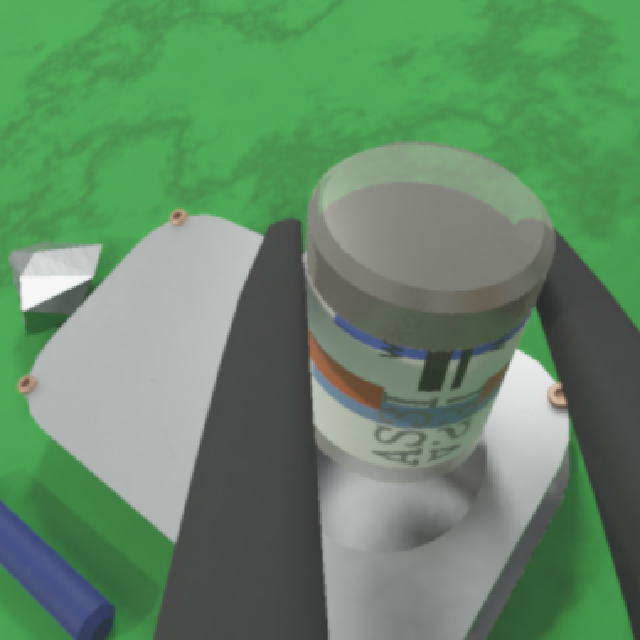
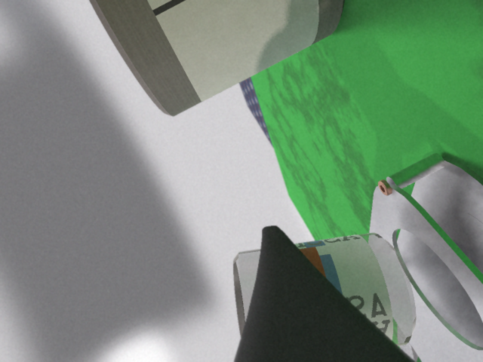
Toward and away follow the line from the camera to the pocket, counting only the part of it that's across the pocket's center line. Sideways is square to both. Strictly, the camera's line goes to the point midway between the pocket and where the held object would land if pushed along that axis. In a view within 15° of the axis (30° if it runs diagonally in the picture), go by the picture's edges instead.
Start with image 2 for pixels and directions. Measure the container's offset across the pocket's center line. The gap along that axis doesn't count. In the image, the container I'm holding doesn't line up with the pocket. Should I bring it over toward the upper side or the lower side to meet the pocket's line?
lower
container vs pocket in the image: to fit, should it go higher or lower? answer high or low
low
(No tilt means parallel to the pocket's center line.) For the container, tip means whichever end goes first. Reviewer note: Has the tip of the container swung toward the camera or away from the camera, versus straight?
The tip has swung 9° away from the camera.
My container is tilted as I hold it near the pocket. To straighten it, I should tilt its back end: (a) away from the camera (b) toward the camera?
a
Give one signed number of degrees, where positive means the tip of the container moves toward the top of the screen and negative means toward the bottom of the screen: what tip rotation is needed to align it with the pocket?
16
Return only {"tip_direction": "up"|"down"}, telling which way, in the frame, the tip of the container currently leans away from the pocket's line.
{"tip_direction": "down"}
